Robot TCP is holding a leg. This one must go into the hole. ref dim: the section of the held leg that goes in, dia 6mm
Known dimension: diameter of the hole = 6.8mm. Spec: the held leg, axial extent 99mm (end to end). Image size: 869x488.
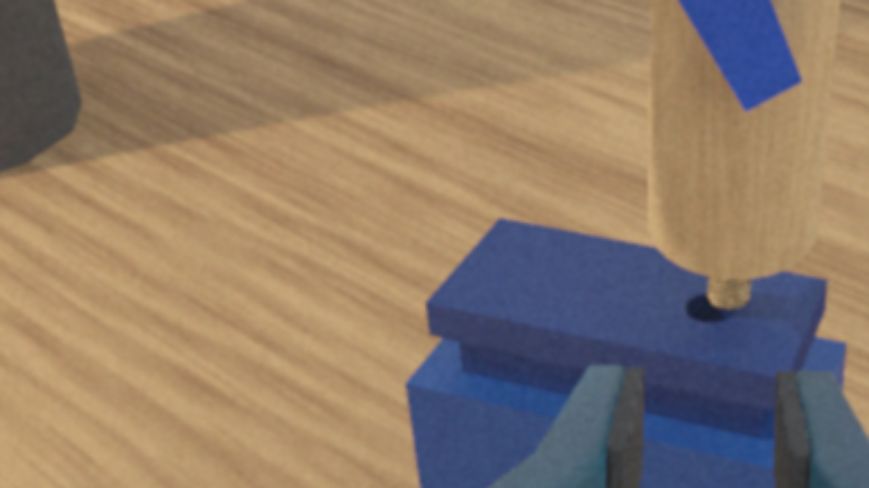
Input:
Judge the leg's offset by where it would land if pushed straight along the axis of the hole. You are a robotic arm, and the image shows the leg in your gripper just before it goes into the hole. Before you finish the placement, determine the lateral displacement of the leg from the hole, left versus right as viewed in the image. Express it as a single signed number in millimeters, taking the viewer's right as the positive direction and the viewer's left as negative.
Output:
+2.7 mm

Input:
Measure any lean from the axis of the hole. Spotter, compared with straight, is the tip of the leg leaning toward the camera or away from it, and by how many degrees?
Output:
Away from the camera, 6°

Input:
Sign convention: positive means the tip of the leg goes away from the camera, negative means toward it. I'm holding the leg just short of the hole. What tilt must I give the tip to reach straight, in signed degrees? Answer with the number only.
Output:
-6
